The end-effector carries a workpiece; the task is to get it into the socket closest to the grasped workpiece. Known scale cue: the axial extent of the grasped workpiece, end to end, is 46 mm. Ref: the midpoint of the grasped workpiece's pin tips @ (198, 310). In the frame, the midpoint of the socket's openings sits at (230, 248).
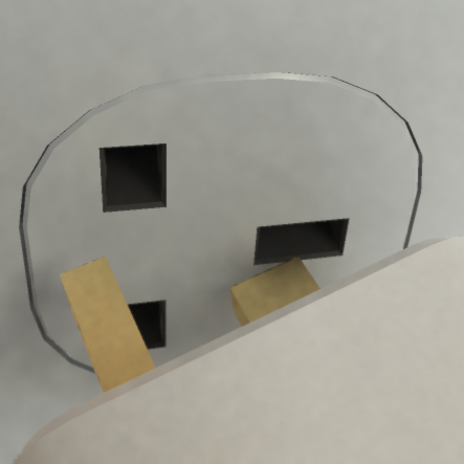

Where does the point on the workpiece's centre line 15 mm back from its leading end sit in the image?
(262, 432)

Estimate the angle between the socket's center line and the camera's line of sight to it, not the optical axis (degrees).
49 degrees

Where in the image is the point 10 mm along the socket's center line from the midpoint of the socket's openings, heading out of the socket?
(244, 328)

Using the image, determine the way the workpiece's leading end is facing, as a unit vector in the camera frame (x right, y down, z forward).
[-0.51, -0.55, 0.66]

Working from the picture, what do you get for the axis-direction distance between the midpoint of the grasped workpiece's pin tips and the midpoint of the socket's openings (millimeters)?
3.3 mm

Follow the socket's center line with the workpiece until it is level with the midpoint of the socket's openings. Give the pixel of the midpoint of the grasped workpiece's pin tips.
(195, 285)

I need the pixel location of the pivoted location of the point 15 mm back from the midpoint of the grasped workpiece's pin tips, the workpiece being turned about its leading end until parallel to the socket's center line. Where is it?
(215, 447)

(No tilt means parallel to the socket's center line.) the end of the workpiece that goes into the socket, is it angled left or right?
left

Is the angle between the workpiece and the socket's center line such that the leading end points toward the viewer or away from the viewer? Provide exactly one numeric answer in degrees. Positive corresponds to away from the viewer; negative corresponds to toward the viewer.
-2

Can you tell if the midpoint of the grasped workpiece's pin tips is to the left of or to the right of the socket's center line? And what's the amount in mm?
left, 4.2 mm

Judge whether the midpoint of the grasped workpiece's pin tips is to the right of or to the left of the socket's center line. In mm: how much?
left, 4.2 mm

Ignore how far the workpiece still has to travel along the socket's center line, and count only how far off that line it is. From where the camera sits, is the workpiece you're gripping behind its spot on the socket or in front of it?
Behind

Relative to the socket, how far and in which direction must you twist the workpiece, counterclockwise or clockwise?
Twist it 7° clockwise.

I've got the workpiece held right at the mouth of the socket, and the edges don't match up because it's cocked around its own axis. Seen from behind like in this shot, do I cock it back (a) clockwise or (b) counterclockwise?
a

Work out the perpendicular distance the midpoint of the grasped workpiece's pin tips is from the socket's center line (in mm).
6.2 mm
